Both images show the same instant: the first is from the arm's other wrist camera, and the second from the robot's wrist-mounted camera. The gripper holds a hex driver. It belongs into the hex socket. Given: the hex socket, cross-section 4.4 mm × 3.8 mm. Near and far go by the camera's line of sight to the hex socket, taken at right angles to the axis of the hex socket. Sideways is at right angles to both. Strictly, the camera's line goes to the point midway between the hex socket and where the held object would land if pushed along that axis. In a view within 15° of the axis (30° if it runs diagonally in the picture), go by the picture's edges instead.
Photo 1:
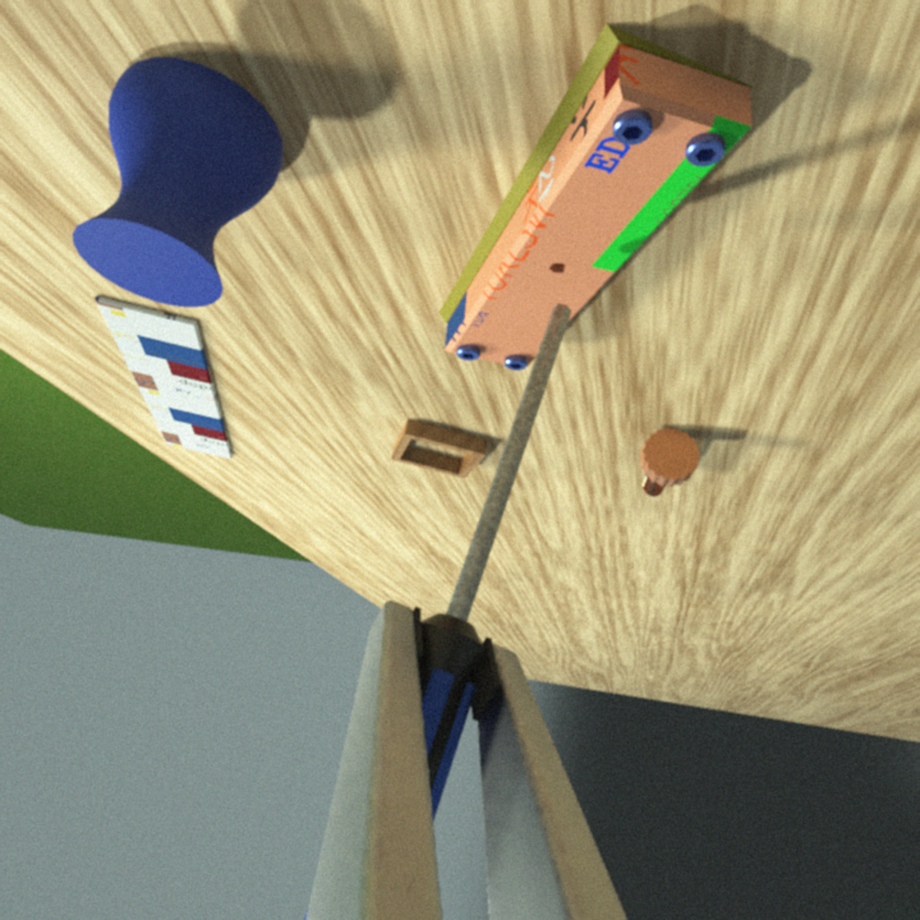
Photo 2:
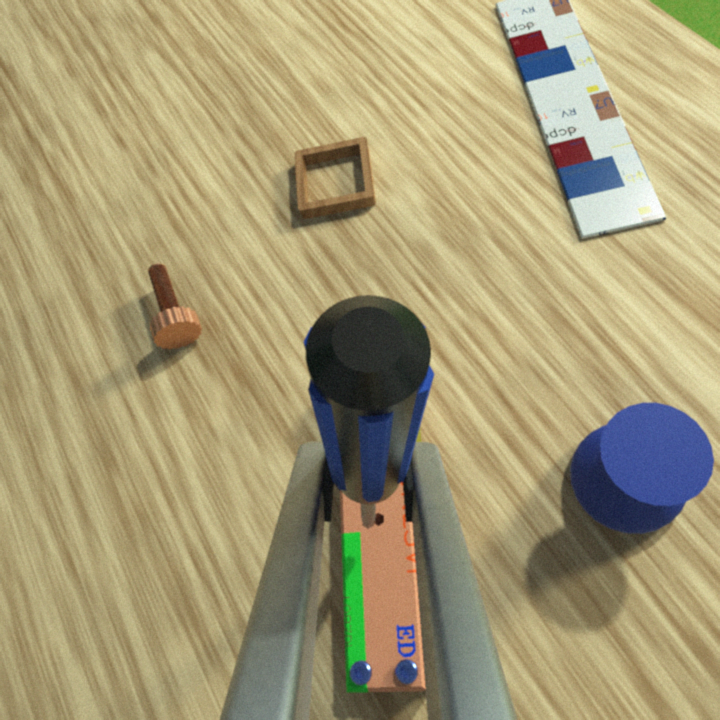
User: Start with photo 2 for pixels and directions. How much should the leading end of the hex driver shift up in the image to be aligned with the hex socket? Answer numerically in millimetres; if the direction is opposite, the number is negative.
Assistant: 2.2
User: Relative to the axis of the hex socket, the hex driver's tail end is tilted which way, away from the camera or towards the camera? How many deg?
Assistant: Towards, 14°
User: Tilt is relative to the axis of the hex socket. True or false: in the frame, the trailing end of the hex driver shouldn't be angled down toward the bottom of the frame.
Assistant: False
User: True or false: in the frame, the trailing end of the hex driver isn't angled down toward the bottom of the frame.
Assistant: True
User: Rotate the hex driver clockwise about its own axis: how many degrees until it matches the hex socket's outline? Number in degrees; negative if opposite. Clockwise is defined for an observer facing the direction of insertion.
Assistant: -3
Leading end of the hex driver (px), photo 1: (562, 308)
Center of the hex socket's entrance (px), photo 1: (558, 268)
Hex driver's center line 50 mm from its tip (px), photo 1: (492, 513)
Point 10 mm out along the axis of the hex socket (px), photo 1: (556, 307)
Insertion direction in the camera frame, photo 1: [0.07, -0.94, 0.32]
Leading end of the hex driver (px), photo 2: (368, 522)
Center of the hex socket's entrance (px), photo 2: (378, 519)
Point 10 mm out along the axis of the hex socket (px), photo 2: (370, 515)
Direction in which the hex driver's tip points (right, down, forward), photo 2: [0.01, 0.39, 0.92]
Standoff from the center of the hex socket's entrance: 11.6 mm
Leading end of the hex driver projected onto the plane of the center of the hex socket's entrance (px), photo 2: (377, 526)
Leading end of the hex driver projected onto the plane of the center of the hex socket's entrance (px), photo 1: (564, 263)
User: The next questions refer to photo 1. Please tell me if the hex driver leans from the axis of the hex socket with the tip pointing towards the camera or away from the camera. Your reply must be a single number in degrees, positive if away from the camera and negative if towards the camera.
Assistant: 6
